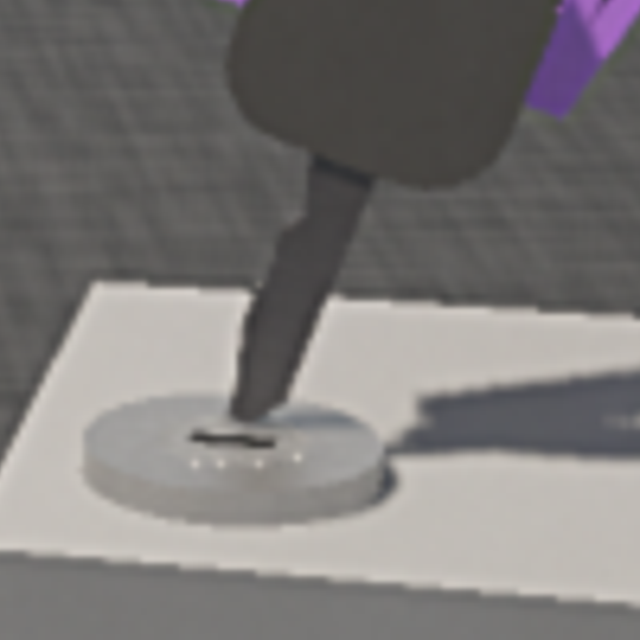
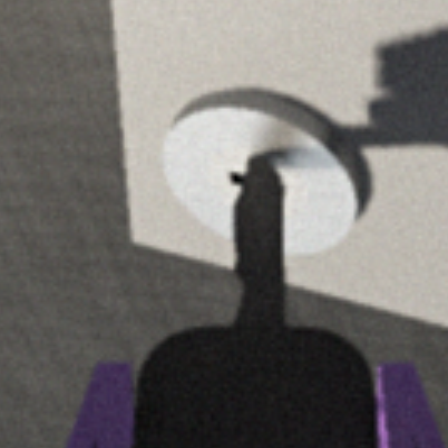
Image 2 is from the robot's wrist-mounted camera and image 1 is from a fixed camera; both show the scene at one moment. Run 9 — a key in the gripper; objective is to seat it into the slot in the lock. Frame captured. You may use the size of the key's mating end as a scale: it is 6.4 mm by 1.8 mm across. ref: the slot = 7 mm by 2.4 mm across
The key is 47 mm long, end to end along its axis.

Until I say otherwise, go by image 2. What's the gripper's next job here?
Swing the key's tail end 16 deg left and 8 deg away from the camera, pivoting on its tip. Shift the key 1 mm right and 4 mm away from the camera. Then push it straight in.
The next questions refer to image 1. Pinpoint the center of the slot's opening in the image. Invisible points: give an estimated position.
(232, 440)
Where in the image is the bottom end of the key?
(238, 418)
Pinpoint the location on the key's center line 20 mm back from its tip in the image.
(324, 200)
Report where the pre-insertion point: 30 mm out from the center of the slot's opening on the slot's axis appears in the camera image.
(245, 90)
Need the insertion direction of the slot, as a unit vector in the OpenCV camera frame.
[0.04, 0.94, 0.33]
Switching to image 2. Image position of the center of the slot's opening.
(257, 183)
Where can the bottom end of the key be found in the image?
(255, 162)
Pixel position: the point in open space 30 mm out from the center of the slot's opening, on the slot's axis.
(168, 409)
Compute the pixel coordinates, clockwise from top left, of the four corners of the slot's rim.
(229, 169), (285, 183), (285, 197), (230, 183)
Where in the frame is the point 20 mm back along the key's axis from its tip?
(255, 305)
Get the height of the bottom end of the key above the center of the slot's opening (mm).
0
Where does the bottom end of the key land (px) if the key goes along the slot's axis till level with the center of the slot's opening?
(256, 159)
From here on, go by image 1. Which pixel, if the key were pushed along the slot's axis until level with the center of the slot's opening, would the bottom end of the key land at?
(238, 424)
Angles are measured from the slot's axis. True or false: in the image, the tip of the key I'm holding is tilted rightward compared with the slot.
False
